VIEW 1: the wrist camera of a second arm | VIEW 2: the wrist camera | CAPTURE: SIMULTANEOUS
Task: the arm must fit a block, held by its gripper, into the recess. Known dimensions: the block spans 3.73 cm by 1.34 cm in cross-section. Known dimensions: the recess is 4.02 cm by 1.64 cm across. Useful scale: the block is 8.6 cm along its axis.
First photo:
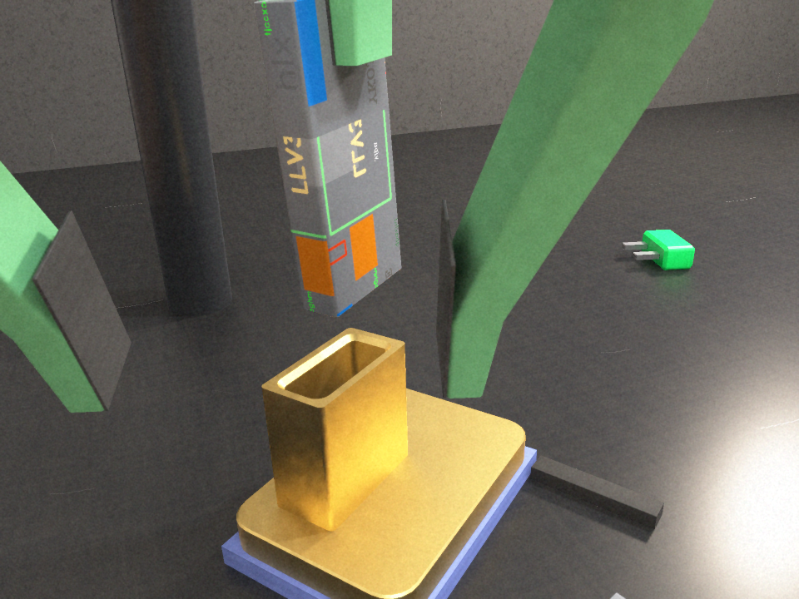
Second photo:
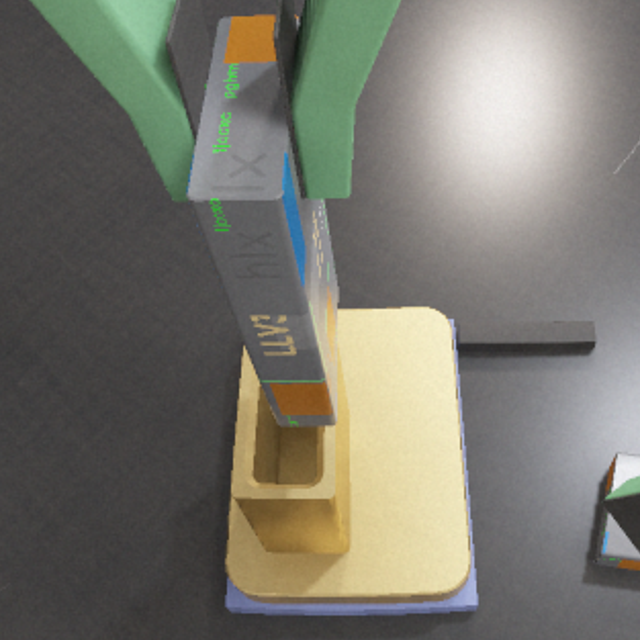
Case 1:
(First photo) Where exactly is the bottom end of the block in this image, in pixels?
(355, 287)
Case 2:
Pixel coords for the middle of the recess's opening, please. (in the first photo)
(337, 363)
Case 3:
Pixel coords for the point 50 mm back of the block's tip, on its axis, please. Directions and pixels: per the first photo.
(336, 132)
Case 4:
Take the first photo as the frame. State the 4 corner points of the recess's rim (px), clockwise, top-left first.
(280, 383), (352, 334), (388, 344), (319, 397)
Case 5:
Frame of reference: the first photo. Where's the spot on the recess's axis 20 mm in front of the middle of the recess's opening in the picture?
(333, 311)
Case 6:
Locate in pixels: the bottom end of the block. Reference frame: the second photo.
(308, 352)
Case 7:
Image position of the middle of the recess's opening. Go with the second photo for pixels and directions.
(286, 411)
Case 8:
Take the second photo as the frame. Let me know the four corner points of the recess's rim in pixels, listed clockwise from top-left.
(260, 347), (319, 347), (315, 481), (250, 480)
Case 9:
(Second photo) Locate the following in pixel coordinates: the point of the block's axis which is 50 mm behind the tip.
(278, 233)
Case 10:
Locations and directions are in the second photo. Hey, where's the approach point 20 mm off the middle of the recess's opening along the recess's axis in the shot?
(275, 375)
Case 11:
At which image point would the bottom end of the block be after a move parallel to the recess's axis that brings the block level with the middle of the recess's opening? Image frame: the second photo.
(321, 409)
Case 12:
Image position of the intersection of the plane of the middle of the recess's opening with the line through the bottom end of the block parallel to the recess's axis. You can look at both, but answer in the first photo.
(360, 369)
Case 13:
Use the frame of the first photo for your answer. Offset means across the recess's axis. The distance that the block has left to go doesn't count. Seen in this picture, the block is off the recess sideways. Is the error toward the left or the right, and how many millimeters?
Toward the right, 7.7 mm
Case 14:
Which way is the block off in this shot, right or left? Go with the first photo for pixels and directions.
It's off to the right.
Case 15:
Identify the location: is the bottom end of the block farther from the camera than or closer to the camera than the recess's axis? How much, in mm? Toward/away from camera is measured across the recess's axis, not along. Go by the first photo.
closer, 5.3 mm
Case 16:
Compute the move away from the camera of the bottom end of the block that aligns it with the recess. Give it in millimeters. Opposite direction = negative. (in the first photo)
5.3
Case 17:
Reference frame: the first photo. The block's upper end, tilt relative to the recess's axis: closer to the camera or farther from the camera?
closer
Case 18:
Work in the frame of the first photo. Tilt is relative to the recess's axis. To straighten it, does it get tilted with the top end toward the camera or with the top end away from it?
Top away
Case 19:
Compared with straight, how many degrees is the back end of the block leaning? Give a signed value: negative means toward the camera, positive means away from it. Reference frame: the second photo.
-5°
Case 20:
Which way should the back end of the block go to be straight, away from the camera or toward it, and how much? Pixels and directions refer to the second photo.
Away from the camera, 5 degrees.
